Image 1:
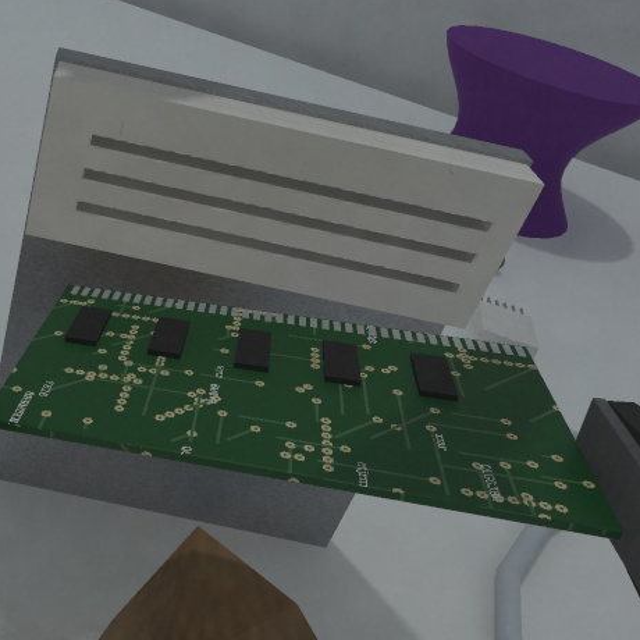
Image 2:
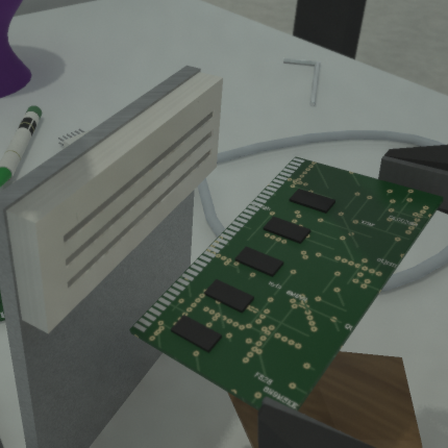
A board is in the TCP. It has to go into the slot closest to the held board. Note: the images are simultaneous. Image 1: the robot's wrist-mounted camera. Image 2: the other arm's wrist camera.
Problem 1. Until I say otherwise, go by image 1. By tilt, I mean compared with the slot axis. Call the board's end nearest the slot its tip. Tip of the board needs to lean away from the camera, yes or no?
No

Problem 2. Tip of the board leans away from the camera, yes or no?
Yes

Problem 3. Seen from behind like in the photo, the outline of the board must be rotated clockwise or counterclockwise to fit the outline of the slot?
clockwise

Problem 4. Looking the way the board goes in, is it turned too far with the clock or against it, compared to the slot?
Against it

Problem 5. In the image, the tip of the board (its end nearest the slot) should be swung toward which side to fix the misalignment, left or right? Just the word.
left
